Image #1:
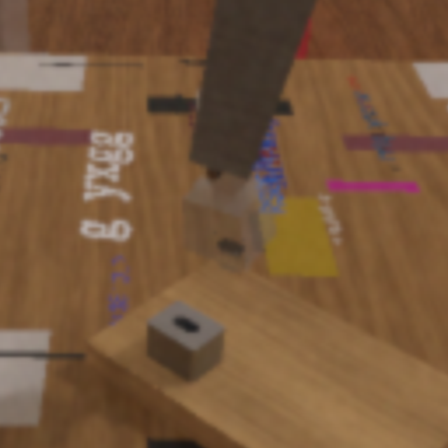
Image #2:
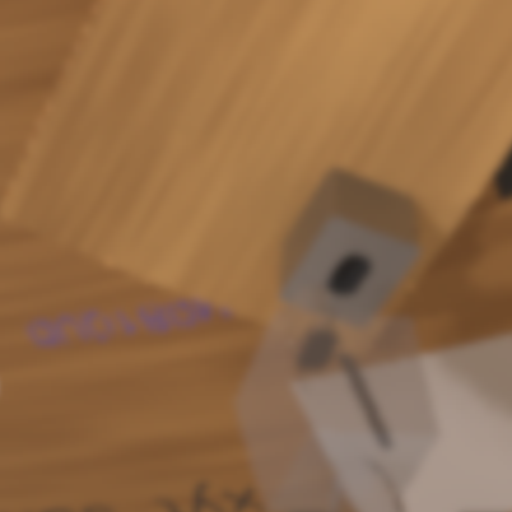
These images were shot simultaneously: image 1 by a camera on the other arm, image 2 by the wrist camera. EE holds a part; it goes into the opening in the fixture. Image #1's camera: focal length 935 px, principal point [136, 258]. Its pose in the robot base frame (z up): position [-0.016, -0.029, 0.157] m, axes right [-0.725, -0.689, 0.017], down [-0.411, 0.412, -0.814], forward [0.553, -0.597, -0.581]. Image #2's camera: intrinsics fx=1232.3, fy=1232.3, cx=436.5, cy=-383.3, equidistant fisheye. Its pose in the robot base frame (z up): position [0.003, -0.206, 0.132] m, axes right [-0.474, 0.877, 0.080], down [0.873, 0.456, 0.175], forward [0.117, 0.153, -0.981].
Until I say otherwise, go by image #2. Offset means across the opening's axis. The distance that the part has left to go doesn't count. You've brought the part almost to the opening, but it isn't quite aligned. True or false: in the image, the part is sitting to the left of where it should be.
True

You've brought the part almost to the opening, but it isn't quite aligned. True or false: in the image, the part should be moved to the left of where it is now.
False

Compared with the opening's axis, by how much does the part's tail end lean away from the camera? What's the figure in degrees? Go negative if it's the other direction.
+6

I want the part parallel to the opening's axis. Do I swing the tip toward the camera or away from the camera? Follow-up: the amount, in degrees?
Away, 6°

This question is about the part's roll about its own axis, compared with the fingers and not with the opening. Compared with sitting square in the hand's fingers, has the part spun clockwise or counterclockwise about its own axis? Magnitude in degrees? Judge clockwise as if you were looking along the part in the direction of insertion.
Clockwise, 21°

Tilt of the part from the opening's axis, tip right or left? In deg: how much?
Left, 11°

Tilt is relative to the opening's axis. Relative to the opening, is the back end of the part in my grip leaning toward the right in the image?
Yes

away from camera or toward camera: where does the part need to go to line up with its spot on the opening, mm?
away from camera, 9 mm
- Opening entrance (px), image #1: [186, 324]
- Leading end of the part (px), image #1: [233, 266]
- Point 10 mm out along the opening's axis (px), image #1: [188, 290]
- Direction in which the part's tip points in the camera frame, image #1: [0.14, 0.71, 0.69]
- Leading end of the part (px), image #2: [306, 305]
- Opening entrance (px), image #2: [348, 275]
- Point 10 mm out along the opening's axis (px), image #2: [350, 331]
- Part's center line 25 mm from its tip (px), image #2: [358, 499]
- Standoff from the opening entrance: 15 mm
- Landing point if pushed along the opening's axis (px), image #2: [307, 217]
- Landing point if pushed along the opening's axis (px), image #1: [228, 320]

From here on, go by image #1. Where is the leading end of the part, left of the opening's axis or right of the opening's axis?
Right
